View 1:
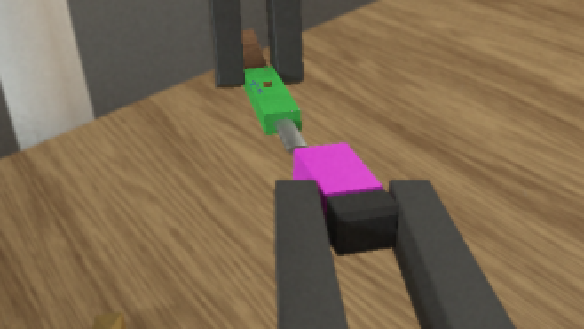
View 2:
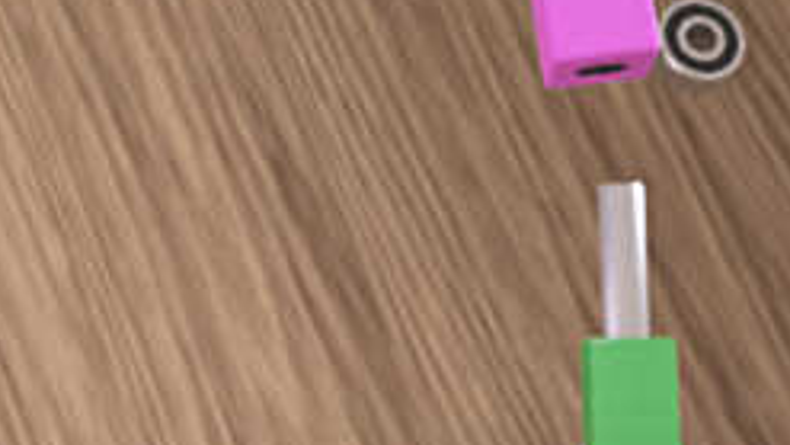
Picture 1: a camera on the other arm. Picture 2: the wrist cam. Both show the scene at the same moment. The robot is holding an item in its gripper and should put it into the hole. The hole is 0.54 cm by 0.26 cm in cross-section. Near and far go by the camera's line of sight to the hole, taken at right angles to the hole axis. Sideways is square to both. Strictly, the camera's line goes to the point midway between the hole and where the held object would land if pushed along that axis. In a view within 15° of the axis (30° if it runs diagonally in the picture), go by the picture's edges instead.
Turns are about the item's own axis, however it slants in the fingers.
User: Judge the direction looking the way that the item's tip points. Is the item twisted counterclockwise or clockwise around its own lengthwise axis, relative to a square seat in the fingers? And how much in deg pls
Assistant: 4° clockwise
